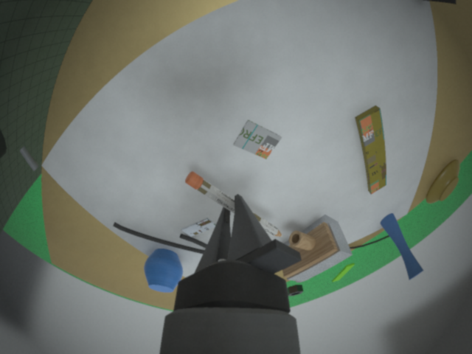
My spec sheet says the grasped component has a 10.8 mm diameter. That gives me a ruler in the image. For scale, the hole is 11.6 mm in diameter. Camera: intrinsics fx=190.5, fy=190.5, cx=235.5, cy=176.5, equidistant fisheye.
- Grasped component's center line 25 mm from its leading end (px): [267, 227]
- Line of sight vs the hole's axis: 42°
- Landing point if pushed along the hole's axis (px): [295, 240]
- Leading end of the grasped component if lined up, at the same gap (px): [281, 233]
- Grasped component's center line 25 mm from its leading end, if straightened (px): [265, 230]
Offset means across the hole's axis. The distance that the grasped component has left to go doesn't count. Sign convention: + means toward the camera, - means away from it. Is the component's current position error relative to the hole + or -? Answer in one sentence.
The error is +.
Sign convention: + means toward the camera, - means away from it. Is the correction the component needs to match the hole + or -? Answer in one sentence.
The correction is -.
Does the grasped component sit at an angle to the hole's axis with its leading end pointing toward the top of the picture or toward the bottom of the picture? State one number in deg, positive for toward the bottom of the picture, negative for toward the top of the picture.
8
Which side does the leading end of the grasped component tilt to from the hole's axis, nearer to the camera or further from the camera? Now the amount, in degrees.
Further, 1°
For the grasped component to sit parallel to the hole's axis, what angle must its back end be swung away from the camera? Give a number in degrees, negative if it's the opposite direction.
1
